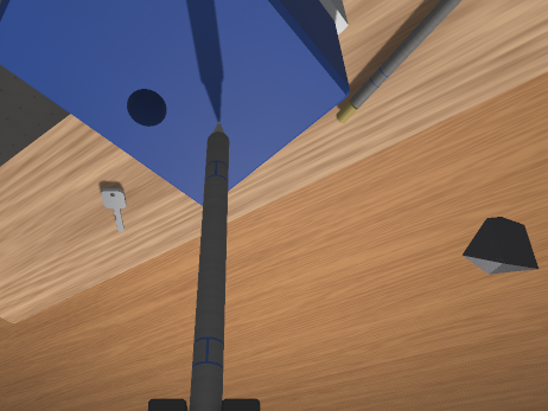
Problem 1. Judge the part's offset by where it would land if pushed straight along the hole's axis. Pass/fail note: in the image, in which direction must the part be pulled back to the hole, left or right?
Left
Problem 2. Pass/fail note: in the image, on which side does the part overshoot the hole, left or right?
Right
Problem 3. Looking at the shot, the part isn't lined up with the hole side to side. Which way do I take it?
Left
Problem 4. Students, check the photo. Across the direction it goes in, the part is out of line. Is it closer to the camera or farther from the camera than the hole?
Farther
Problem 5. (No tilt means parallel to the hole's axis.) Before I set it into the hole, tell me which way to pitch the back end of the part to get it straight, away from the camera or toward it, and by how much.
Away from the camera by 2°
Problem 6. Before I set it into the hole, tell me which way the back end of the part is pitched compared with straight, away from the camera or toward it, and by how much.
Toward the camera by 2°
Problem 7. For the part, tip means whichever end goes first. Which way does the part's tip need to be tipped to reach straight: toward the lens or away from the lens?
Toward the lens, by 2°.
